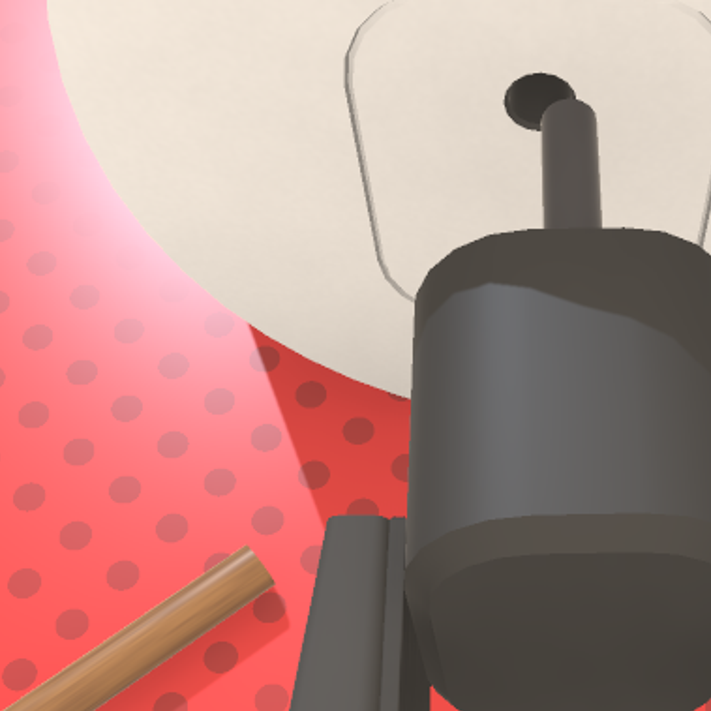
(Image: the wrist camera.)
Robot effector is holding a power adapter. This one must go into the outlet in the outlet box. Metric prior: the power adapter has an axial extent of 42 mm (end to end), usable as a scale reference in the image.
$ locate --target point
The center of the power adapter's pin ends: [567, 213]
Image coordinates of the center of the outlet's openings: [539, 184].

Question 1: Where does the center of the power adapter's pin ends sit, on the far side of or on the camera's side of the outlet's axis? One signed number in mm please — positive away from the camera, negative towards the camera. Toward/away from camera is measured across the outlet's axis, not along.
-5.8

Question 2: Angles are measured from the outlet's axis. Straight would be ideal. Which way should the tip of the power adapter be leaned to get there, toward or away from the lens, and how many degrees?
Toward the lens, 5°

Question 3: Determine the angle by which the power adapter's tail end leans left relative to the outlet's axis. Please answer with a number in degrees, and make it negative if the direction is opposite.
-1

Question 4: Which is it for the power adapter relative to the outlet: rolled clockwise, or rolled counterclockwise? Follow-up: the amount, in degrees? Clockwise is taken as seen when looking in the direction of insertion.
1° counterclockwise

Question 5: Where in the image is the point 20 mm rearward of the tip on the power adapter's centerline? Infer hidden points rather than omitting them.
[574, 403]

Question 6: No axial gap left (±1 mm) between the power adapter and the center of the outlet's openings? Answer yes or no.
no

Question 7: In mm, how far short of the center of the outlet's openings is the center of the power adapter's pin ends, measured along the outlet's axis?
8.3 mm

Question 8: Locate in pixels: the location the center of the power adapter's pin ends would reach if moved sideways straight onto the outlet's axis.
[539, 258]

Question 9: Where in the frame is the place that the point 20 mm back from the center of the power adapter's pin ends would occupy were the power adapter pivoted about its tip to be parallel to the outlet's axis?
[568, 416]

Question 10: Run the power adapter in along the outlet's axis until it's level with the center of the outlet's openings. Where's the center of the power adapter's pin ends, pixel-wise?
[567, 136]
